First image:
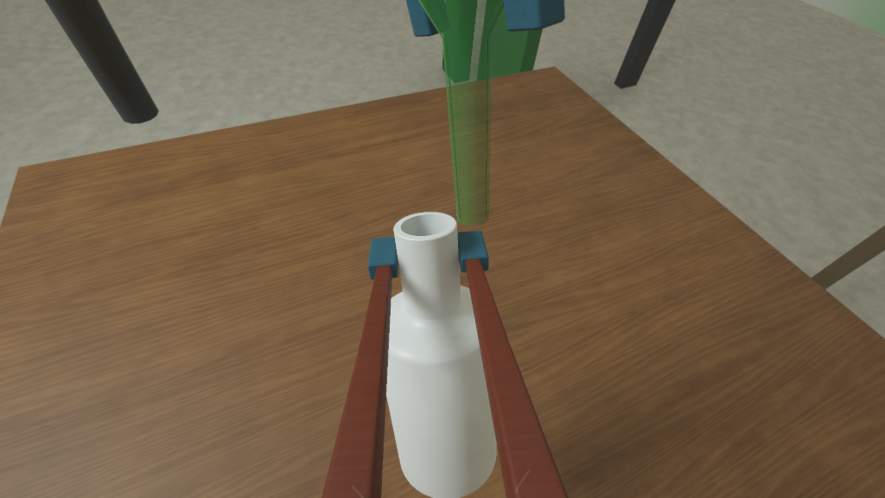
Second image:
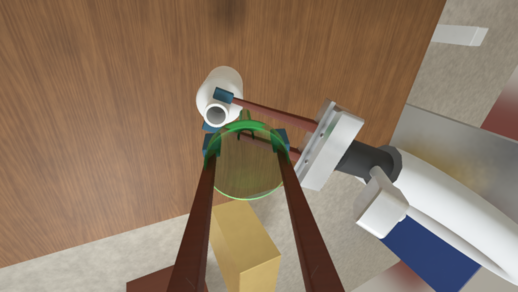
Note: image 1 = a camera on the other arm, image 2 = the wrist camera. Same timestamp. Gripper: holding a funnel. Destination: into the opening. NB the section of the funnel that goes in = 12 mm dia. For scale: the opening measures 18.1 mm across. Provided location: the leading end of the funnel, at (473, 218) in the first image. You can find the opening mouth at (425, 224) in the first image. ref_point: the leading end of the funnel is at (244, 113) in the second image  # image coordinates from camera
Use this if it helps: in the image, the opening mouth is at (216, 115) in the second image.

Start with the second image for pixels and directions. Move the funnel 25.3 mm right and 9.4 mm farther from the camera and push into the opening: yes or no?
No. That move goes the wrong way. Move the funnel 25.3 mm left and 9.4 mm farther from the camera. Then guide it straight in.
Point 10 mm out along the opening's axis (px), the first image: (422, 199)
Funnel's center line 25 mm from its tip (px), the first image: (470, 135)
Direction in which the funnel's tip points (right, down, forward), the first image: [0.07, 0.87, 0.49]
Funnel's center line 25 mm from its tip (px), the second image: (245, 124)
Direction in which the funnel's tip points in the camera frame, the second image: [-0.07, -0.45, 0.89]
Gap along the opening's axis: 11.2 mm
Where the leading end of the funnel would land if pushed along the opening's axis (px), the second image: (244, 109)
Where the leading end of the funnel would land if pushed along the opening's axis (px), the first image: (474, 250)
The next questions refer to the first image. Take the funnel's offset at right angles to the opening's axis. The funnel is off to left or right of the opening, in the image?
Right
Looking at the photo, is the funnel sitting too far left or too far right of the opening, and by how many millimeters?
Too far right, 16.0 mm
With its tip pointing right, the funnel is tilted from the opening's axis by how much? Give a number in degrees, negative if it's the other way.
0
